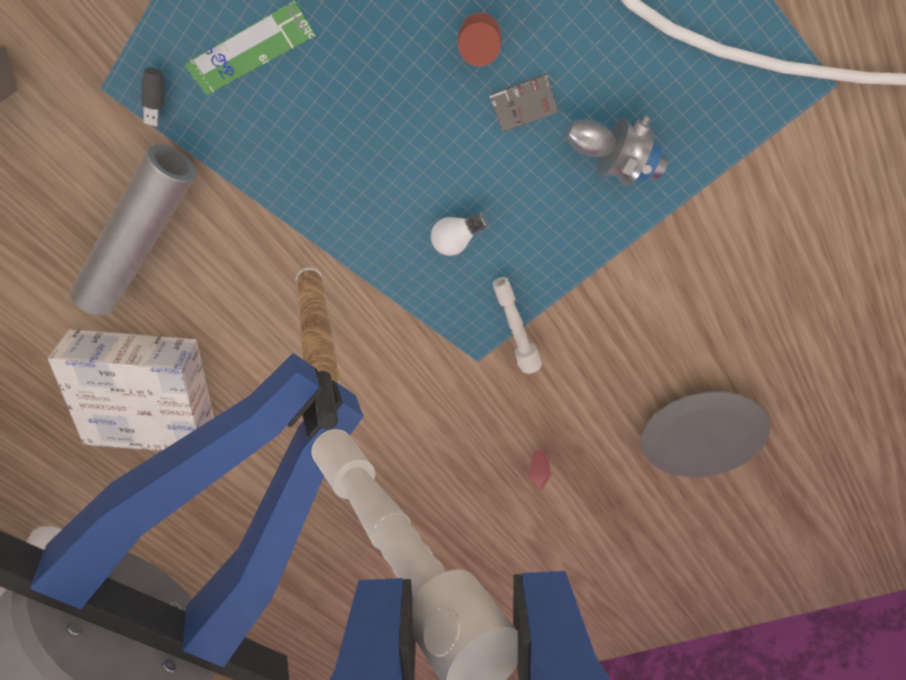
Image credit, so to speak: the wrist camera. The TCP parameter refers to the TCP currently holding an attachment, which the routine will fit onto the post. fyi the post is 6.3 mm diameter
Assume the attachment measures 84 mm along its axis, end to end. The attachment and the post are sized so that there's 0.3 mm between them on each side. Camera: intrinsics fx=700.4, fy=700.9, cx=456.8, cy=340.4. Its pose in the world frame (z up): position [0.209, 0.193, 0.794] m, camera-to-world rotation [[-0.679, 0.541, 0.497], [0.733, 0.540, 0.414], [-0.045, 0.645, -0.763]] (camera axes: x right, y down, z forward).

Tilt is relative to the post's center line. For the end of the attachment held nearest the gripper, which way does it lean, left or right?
right
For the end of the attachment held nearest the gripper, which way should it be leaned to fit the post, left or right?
left
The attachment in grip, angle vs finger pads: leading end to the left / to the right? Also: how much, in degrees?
28° left
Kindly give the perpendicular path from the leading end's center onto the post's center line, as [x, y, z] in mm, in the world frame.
[1.9, 1.9, 0.7]
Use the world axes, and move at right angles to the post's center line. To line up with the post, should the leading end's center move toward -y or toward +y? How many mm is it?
1.9 mm +y
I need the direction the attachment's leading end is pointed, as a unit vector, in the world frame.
[0.52, -0.23, -0.82]
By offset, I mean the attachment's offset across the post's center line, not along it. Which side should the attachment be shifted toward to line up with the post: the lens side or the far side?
the far side
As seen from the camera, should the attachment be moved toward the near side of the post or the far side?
far
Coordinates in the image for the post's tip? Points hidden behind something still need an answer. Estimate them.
(328, 422)
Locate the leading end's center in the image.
(331, 447)
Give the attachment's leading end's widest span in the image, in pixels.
43
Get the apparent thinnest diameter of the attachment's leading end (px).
33
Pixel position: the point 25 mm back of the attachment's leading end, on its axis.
(365, 495)
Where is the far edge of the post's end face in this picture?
(328, 428)
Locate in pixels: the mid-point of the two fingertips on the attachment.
(463, 606)
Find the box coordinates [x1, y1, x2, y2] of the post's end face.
[320, 416, 335, 428]
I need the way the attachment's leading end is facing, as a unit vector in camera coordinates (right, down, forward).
[-0.49, -0.37, 0.79]
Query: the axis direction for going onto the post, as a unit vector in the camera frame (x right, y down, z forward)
[-0.23, -0.42, 0.88]
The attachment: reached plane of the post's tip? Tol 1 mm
No
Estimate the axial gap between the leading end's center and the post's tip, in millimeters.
17.9
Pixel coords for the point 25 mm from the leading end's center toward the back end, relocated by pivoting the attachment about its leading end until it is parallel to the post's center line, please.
(338, 502)
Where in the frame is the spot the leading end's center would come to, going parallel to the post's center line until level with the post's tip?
(327, 414)
